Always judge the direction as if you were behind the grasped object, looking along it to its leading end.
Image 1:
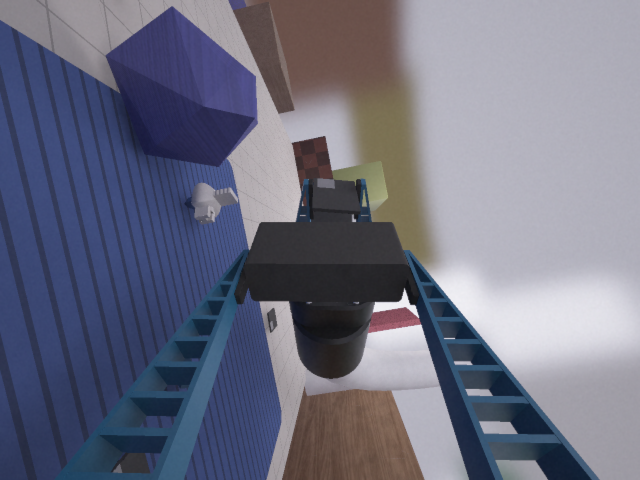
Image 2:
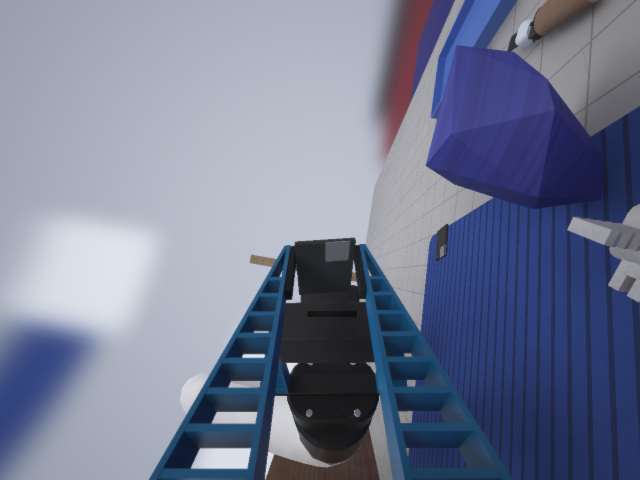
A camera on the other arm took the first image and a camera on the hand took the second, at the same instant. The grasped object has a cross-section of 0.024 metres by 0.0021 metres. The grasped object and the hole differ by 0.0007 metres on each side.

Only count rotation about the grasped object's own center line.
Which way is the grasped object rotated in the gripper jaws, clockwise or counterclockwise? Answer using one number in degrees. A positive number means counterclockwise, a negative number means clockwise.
6
